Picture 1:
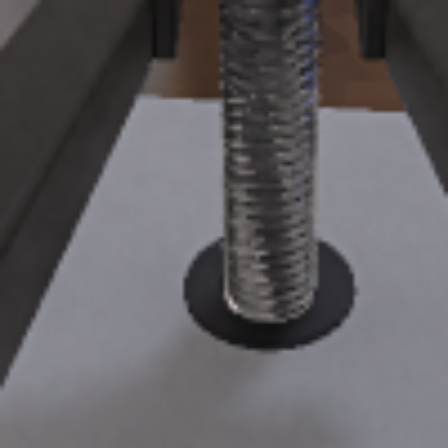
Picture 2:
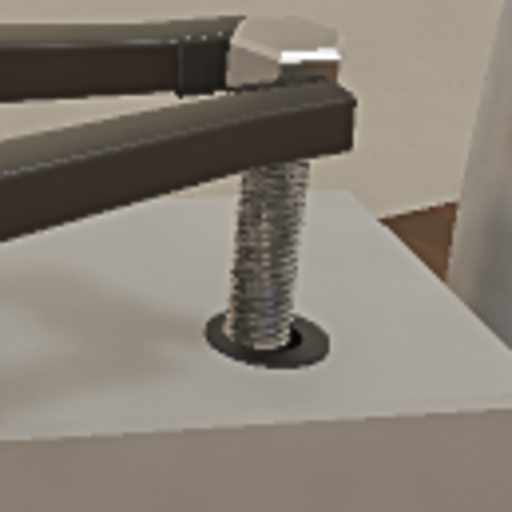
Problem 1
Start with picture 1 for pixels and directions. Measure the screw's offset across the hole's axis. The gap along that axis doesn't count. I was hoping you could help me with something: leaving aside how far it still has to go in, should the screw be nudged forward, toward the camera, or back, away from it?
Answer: back

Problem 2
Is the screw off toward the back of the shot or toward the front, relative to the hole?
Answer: Toward the front
